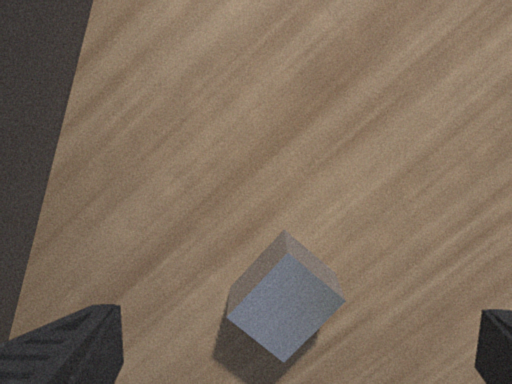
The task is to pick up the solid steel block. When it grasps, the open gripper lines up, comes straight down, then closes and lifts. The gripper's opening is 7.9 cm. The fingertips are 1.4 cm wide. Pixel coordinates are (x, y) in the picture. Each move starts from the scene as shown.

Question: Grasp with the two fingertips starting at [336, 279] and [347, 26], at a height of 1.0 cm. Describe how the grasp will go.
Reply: A finger hits the solid steel block on the way in.

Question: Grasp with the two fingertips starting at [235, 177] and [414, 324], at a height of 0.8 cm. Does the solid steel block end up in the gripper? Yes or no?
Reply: Yes

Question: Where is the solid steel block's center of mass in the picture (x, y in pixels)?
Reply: [284, 293]

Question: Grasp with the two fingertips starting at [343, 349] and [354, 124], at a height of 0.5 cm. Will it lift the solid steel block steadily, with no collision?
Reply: No.

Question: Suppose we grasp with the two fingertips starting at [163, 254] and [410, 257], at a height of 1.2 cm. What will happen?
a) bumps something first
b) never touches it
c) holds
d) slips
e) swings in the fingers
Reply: d

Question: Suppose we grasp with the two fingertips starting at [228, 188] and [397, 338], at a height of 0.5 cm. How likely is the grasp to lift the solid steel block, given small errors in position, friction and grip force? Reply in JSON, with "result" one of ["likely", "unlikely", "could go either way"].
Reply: {"result": "likely"}

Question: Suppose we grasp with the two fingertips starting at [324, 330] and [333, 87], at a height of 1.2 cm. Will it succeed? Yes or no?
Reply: No

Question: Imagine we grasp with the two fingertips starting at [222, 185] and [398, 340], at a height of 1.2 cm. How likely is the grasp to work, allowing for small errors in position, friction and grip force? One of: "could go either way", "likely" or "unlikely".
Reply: likely
